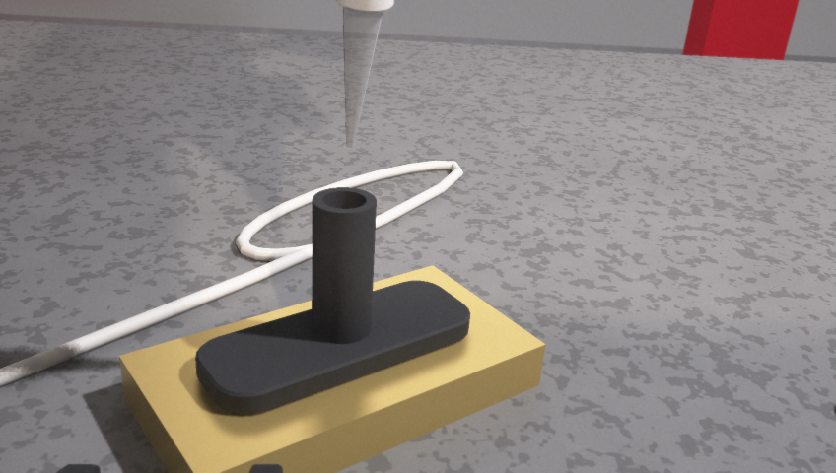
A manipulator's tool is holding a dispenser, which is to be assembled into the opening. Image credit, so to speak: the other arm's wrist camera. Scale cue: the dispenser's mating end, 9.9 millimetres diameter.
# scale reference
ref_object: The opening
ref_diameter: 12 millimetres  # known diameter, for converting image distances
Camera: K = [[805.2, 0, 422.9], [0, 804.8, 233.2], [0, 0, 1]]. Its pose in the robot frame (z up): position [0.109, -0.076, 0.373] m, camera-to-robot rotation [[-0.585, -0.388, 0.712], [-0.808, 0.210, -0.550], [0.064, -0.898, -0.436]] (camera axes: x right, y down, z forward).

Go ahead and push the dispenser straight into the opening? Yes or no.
No. Tilt the dispenser's rear end 3 degrees left and 10 degrees to the far side, pivoting on its tip. Move the dispenser 1.1 mm left. Then guide it straight in.

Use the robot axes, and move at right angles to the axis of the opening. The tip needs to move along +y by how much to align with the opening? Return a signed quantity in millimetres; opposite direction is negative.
1.2

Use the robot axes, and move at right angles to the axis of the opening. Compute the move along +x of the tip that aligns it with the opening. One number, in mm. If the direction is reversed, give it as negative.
0.1

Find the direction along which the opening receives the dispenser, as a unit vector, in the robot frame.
[0.00, 0.00, -1.00]

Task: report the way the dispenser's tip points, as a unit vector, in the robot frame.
[0.19, -0.04, -0.98]
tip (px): (349, 145)
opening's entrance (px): (344, 199)
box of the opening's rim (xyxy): [322, 191, 366, 208]
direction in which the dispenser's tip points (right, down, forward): [-0.14, 0.80, 0.58]
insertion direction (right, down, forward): [-0.06, 0.90, 0.44]
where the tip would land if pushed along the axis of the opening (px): (348, 198)
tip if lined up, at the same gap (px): (345, 146)
